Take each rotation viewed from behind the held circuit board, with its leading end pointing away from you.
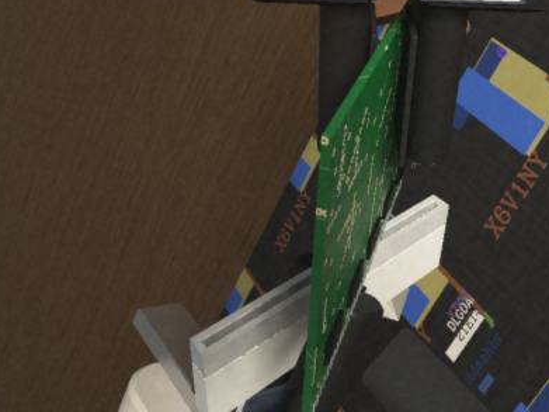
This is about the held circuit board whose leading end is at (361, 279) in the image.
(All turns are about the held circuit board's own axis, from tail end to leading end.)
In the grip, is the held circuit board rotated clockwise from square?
yes

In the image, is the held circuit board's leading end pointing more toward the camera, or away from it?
away
